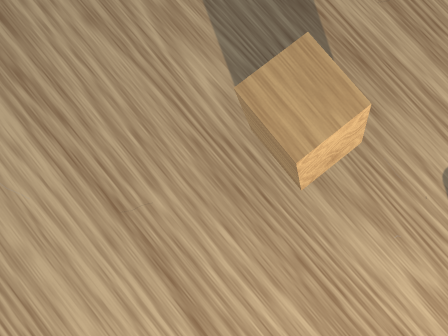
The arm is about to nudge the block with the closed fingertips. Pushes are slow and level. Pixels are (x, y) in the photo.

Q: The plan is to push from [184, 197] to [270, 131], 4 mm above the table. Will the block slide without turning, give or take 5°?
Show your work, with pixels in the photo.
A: In the photo, it goes mostly right.
The center of mass is at [304, 118]. Projected to the push's height, it's at [305, 133].
The push's line passes above the center of mass.
Pushing right, above the center of mass, turns it clockwise.
Answer: No
